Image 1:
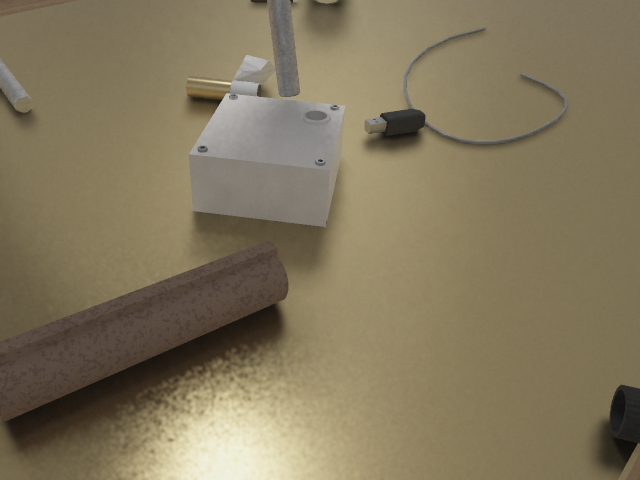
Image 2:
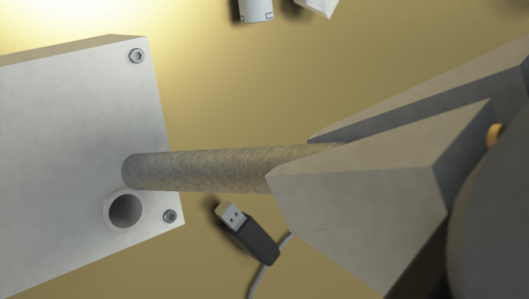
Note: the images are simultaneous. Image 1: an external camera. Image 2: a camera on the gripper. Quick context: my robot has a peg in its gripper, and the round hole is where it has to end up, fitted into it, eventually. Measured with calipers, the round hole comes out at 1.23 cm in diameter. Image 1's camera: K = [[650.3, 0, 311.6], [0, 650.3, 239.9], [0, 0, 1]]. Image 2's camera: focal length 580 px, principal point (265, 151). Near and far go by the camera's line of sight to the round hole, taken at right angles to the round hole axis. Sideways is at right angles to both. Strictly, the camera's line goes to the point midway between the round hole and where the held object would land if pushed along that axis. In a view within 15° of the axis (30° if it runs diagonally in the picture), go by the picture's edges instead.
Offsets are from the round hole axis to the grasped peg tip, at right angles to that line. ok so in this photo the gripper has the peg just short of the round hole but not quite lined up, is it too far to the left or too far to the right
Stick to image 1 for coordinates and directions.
too far to the left
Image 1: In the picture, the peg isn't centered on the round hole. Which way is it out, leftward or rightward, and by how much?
Leftward, 15.0 mm
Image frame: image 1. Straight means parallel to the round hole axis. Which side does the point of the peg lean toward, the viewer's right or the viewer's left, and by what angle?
The viewer's right, 8.7°
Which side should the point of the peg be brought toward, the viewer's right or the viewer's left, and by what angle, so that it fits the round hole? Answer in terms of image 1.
The viewer's left, 8.7°
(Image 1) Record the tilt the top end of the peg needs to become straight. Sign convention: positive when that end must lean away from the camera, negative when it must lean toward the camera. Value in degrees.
-10.7°
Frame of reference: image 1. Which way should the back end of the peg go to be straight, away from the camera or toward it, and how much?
Toward the camera, 10.7 degrees.
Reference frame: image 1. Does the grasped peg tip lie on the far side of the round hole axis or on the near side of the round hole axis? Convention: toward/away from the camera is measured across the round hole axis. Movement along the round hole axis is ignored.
far side
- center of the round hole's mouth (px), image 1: (316, 115)
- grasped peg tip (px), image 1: (289, 94)
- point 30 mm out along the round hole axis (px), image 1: (319, 62)
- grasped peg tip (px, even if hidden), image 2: (136, 171)
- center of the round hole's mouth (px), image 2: (125, 211)
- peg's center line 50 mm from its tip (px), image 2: (234, 170)
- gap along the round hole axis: 9.0 mm
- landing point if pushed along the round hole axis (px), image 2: (125, 166)
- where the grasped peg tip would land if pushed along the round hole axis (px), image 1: (289, 109)
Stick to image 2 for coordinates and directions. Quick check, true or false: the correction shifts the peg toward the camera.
False
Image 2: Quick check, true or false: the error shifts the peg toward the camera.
True
